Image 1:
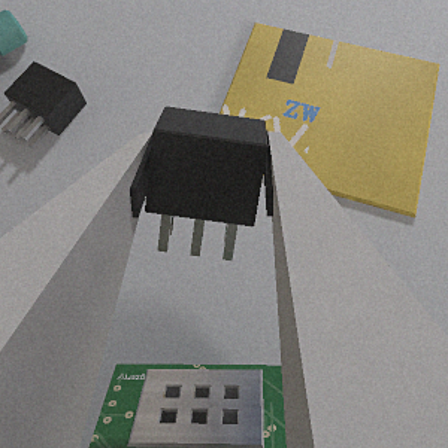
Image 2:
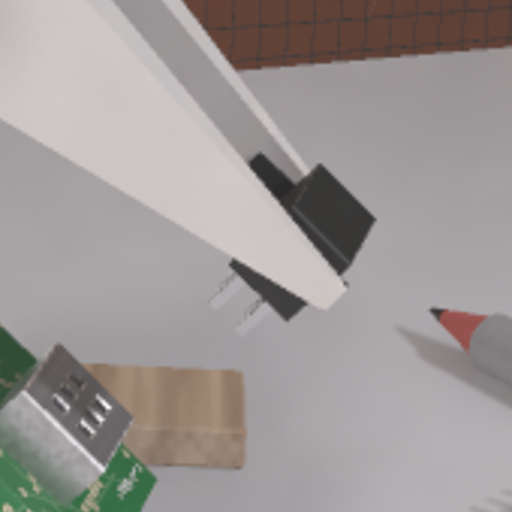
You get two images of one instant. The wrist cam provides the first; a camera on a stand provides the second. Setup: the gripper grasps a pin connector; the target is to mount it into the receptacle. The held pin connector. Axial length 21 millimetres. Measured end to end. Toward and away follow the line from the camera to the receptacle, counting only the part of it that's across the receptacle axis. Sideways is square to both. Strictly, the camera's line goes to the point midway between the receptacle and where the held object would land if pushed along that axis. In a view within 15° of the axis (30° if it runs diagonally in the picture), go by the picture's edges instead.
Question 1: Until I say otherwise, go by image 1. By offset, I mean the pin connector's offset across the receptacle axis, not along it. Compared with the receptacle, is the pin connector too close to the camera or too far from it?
Too far
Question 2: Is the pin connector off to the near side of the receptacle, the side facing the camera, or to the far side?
far
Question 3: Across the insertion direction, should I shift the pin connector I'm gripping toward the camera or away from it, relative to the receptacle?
I should shift it toward the camera.
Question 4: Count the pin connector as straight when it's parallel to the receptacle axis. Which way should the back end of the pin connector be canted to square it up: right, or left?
It should be canted left.
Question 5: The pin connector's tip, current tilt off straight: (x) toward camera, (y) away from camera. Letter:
y
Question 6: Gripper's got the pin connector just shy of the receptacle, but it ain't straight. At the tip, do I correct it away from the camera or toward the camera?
Toward
